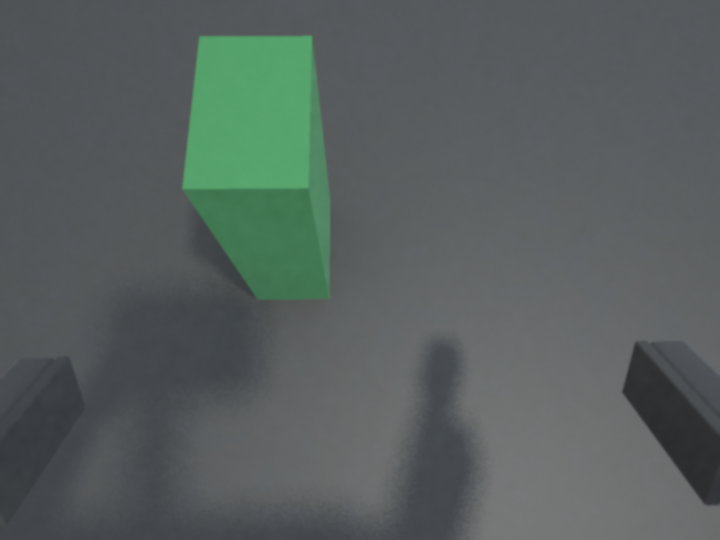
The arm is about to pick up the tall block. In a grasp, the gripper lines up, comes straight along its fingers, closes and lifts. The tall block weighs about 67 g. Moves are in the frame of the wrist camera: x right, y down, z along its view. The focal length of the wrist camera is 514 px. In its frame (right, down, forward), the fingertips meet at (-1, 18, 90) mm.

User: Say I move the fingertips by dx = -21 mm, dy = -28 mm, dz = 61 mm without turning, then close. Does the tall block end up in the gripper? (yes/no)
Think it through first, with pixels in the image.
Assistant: Open fingertips: (121, 238) and (449, 231)
Their height above the table: 32 mm
Way in: clear.
The fingers overlap it by 21 mm from their tips.
Width at the pads: 24 mm
Once gripped, the pads press on it head-on.
Weight: about 67 g
Center of mass: (278, 197)
The pads can hold that.
Answer: yes

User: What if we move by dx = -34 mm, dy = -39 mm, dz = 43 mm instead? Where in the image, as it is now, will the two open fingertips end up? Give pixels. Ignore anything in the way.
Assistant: (37, 192) and (410, 184)

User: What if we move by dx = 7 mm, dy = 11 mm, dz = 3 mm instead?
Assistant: (126, 437) and (655, 421)

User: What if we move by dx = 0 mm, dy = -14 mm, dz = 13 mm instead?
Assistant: (115, 296) and (592, 284)

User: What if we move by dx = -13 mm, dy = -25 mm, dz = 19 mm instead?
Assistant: (67, 245) and (521, 234)
